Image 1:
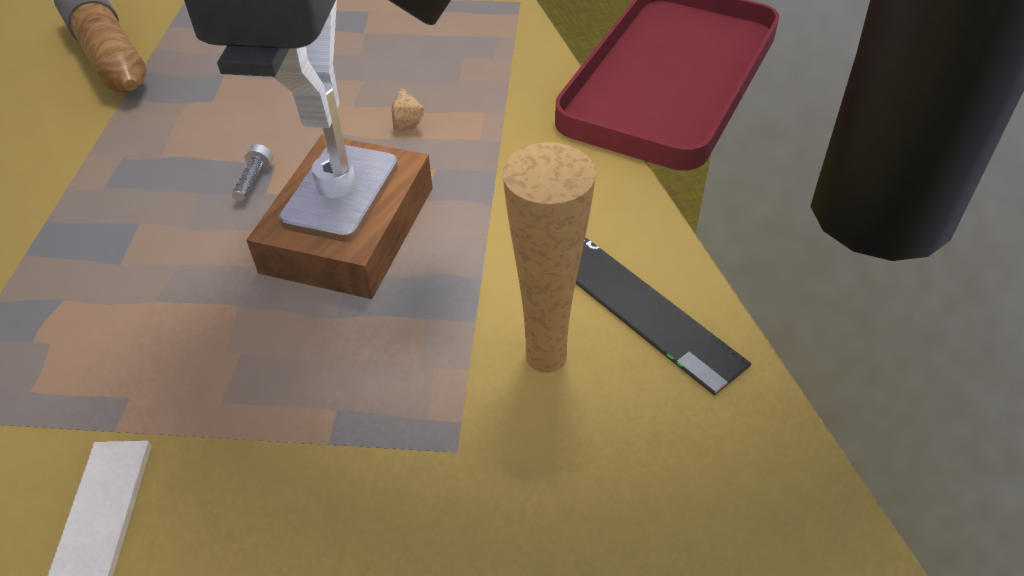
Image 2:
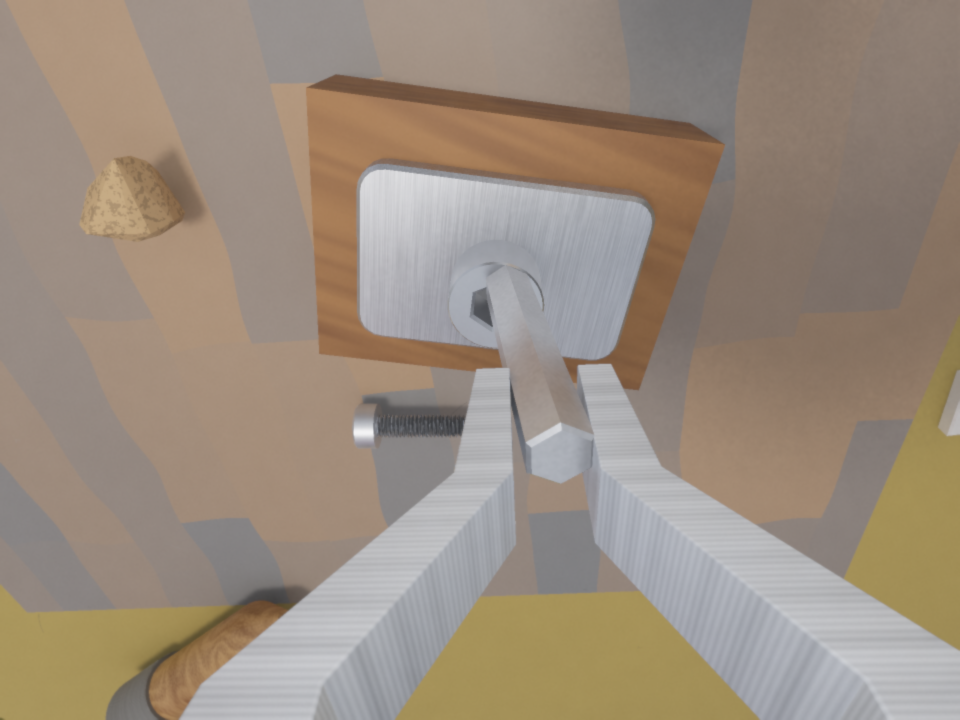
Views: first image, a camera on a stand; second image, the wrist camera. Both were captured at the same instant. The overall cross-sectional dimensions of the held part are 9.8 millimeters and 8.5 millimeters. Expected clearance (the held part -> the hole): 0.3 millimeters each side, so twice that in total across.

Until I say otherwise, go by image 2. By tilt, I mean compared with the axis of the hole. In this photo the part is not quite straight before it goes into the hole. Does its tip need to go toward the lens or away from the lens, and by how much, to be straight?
Toward the lens, 2.9°
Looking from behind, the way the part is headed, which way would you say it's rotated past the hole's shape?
Counterclockwise.
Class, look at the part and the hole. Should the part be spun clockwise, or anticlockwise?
clockwise
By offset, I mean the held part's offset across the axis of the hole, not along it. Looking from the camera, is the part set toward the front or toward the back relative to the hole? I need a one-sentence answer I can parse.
It is set toward the front.
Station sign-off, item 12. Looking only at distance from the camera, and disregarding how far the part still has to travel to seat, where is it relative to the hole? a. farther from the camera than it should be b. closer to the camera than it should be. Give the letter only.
b
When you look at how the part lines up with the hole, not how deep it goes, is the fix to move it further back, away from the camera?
Yes
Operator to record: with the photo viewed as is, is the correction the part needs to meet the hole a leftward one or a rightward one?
Leftward
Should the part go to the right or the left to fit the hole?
It should go to the left.
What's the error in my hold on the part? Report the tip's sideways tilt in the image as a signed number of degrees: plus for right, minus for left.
-6.2°
